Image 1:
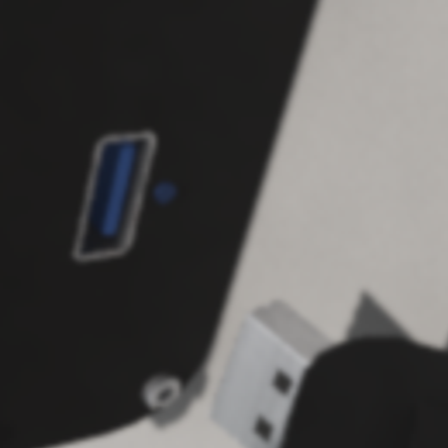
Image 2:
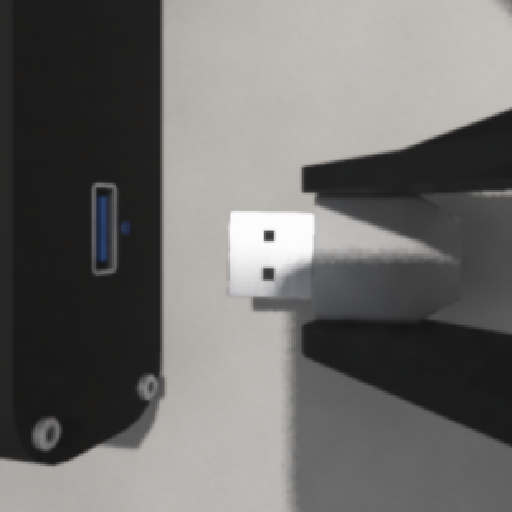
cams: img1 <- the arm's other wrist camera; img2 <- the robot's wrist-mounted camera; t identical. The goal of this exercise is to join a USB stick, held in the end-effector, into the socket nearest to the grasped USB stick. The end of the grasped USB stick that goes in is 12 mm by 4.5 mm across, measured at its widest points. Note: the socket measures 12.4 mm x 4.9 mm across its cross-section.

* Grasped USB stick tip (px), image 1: (242, 357)
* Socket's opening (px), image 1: (114, 197)
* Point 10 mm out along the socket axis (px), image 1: (170, 264)
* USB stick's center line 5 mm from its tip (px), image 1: (284, 392)
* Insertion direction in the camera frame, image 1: [-0.59, -0.65, 0.48]
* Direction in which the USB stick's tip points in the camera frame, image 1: [-0.74, -0.60, 0.30]
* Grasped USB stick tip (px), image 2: (231, 253)
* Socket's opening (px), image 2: (104, 228)
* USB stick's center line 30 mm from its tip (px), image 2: (443, 258)
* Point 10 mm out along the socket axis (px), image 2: (164, 229)
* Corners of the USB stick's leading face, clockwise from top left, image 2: (229, 210), (235, 212), (232, 294), (226, 296)
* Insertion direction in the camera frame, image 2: [-0.95, 0.00, 0.31]
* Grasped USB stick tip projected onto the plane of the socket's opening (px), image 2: (114, 251)
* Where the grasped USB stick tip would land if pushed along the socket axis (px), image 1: (130, 225)
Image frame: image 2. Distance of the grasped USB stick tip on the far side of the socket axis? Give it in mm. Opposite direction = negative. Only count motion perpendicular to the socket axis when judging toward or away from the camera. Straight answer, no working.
3
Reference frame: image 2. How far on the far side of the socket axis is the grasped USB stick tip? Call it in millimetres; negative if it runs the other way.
3
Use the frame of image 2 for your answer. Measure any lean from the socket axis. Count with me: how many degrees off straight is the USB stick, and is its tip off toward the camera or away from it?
14 degrees, toward the camera.
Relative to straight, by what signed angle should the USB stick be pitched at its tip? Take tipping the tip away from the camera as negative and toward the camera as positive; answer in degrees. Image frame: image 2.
-14°
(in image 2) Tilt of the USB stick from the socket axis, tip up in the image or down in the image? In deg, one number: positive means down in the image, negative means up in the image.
-1
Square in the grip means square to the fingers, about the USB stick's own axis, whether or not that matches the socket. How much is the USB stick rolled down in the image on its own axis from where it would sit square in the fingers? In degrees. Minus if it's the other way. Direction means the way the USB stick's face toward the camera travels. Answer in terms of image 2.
-2
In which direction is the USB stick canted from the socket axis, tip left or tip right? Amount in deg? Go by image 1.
Left, 9°
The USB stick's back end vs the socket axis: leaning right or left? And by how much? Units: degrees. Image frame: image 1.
Right, 9°
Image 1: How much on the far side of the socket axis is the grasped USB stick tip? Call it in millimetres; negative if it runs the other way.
4
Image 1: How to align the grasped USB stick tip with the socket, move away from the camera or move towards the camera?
Towards
